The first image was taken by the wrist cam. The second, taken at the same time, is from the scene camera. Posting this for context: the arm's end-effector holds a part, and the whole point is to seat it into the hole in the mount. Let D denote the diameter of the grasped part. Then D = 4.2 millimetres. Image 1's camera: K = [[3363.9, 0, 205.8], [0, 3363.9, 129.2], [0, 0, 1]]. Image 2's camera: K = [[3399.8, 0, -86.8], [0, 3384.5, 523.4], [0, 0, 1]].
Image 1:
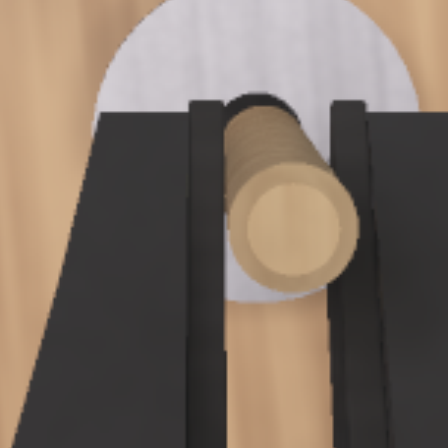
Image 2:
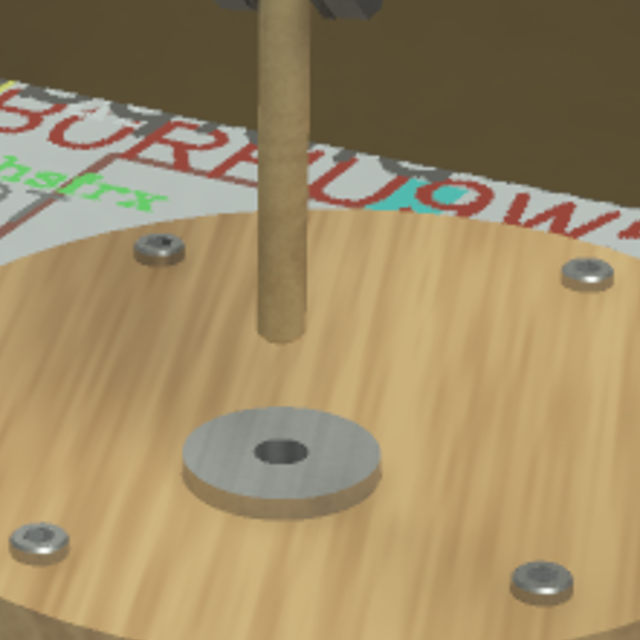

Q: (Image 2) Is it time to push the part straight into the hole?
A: Yes. It's lined up and straight, so guide it straight in.
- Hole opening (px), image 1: [257, 138]
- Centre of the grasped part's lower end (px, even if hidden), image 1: [263, 148]
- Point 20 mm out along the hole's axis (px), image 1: [263, 157]
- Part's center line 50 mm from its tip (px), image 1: [288, 215]
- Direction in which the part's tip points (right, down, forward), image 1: [0.00, -0.04, 1.00]
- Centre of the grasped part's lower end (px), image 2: [281, 336]
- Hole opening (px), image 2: [281, 451]
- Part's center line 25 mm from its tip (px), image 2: [284, 61]
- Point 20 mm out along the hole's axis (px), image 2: [283, 241]
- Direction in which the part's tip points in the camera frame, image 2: [0.04, 0.87, 0.49]
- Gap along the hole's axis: 11.1 mm
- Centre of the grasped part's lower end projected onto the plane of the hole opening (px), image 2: [279, 451]
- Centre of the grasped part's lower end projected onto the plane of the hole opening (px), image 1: [259, 138]
